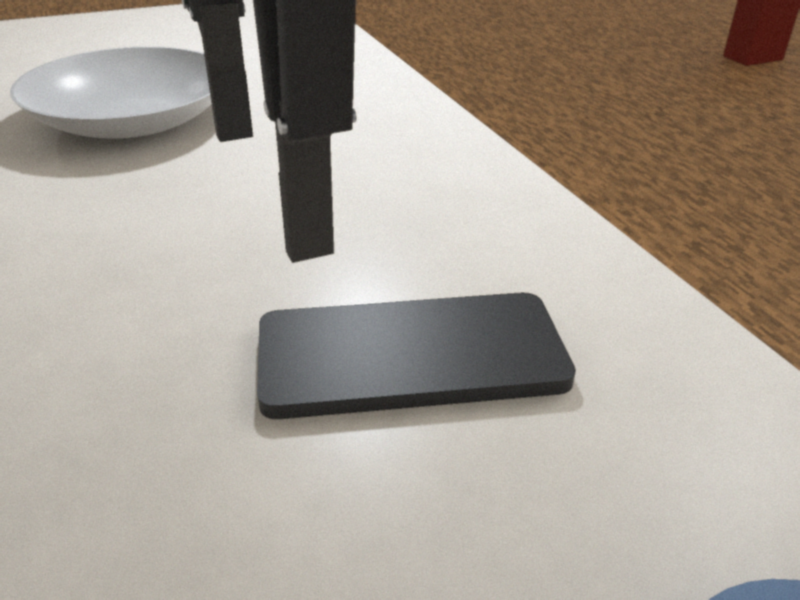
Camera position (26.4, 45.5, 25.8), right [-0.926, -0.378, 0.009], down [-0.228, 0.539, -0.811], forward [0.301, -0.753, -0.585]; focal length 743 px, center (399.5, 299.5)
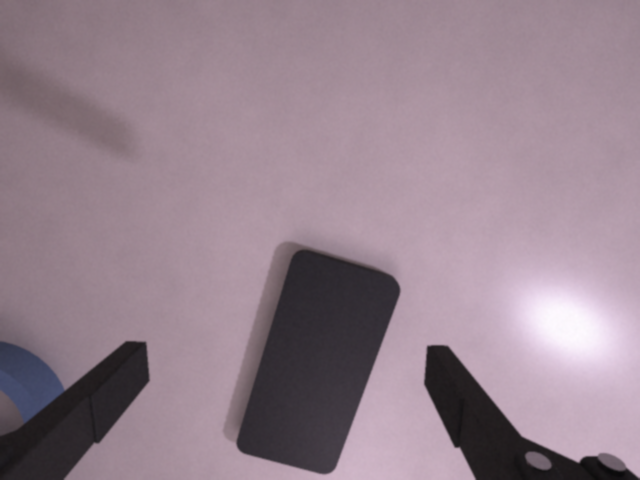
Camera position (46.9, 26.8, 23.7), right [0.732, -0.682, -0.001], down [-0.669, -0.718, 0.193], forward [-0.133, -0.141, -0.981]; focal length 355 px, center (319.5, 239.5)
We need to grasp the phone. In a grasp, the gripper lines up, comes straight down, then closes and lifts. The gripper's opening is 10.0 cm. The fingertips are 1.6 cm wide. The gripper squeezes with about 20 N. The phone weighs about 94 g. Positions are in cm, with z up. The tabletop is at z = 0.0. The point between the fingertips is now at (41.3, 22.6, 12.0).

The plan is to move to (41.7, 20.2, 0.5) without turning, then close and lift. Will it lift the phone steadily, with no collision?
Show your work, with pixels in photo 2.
Open fingertips: (257, 293) and (403, 295)
Their height above the table: 0.5 cm
Way in: clear.
The fingers overlap it by 0.4 cm from their tips.
Width at the pads: 8.2 cm
Once gripped, the pads press on it about 5° from head-on.
Weight: about 94 g
Center of mass: (314, 367), 5.8 cm horizontally from the middle of where it's gripped
The pads can hold that.
Answer: Yes
